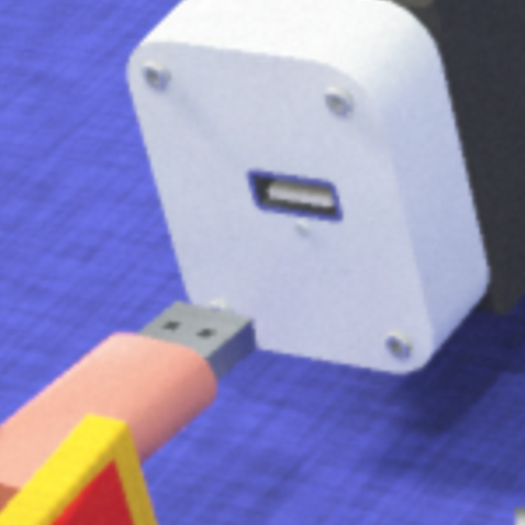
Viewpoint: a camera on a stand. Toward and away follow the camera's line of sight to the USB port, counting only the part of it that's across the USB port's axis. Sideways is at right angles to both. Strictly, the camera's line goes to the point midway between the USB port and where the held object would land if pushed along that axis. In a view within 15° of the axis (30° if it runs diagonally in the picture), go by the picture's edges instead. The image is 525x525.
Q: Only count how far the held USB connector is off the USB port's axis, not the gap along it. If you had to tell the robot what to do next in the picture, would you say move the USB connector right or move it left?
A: I'd say move it left.
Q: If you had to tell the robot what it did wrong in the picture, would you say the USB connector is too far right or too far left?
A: I'd say it's too far right.
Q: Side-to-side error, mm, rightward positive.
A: 3.9 mm
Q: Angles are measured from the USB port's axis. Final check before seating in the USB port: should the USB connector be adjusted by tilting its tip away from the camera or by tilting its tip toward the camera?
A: It should be adjusted by tilting its tip 3.6° toward the camera.
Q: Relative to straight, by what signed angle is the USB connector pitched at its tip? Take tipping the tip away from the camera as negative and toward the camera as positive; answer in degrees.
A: -3.6°
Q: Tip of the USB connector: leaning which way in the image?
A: Right
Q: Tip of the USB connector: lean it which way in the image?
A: Left
